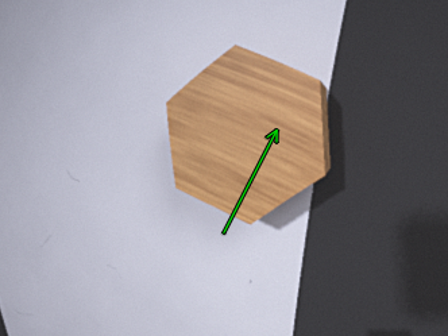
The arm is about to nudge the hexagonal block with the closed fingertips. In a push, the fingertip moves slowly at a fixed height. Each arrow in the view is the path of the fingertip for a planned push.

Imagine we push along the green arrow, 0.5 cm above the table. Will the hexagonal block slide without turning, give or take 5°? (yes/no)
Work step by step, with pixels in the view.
The push goes from (223, 233) to (276, 130).
In the view, it goes mostly up.
The center of mass is at (250, 133). Projected to the push's height, it's at (255, 133).
The push's line passes right of the center of mass.
Pushing up, right of the center of mass, turns it counterclockwise.
Answer: no
